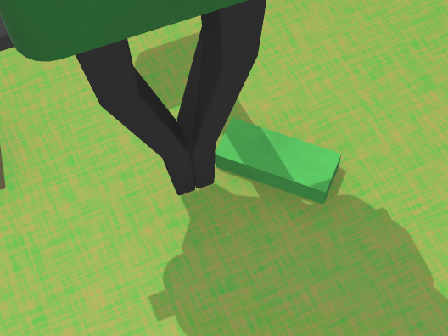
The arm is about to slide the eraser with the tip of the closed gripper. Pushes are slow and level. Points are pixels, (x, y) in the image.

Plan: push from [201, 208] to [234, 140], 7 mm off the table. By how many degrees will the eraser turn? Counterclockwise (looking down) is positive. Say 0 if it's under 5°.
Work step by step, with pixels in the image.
In the image, it goes mostly up.
The center of mass is at [277, 160].
The push's line passes left of the center of mass.
Pushing up, left of the center of mass, turns it clockwise.
Answer: -36
